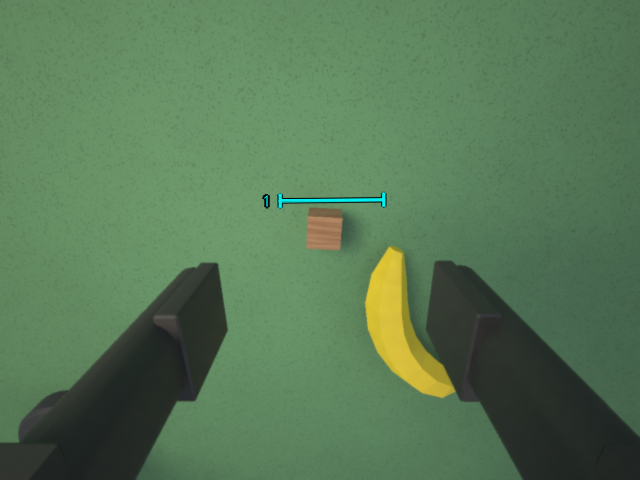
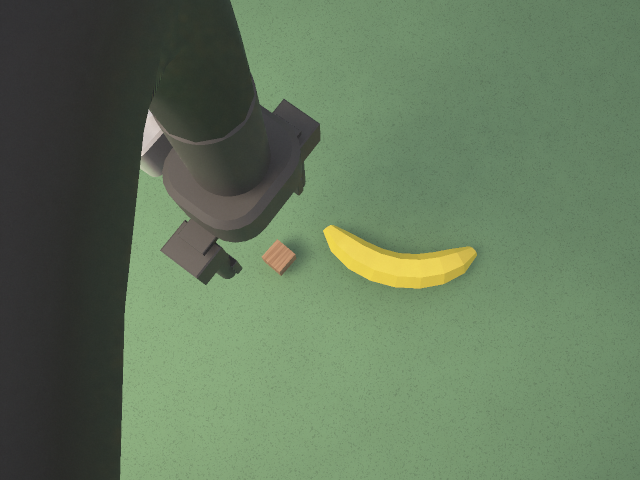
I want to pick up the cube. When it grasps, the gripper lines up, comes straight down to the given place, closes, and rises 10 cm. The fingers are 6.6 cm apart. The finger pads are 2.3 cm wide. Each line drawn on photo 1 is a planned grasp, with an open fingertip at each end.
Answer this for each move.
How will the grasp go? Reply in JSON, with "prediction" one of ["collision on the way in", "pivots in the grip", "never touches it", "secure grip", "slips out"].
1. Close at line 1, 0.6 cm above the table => {"prediction": "secure grip"}
